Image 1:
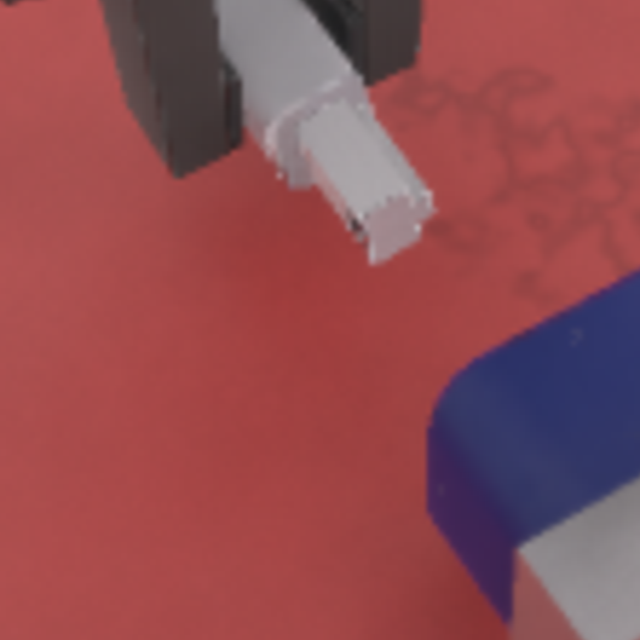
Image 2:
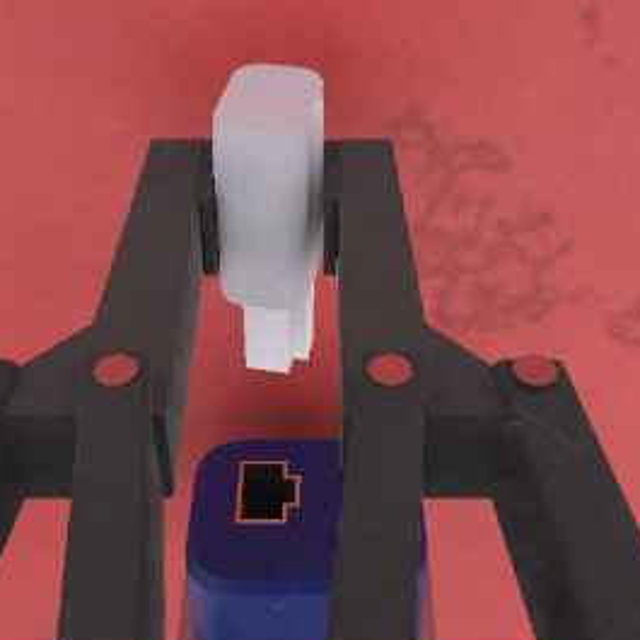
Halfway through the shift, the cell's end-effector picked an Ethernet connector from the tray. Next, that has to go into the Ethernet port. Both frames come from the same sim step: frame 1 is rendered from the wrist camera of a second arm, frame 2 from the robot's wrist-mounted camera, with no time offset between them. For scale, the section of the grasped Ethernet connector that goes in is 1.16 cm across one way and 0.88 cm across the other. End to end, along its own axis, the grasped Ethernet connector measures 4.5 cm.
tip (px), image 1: (392, 228)
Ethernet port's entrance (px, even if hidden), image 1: (517, 422)
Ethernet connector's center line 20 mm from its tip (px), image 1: (305, 107)
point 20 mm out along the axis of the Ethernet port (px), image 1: (416, 287)
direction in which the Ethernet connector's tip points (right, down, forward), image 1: [0.52, 0.72, -0.45]
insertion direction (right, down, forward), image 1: [0.53, 0.70, -0.48]
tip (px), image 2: (275, 345)
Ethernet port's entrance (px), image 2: (262, 491)
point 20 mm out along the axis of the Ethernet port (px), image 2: (258, 405)
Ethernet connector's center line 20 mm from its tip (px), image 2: (272, 244)
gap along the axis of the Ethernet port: 30.1 mm
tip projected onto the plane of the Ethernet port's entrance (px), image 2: (280, 477)
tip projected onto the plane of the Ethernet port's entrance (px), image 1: (538, 424)
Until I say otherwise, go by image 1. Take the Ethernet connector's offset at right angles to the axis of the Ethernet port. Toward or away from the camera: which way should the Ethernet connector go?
Toward the camera
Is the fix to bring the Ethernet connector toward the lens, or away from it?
Toward the lens, 3.8 mm.
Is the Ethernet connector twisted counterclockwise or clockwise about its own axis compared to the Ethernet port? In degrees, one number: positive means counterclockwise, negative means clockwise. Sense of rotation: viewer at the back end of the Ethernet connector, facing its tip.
-10
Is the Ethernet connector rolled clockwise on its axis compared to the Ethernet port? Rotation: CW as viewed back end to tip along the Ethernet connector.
yes
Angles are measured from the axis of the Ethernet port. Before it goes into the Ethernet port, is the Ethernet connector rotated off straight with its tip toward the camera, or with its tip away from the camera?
It's rotated with its tip away from the camera.
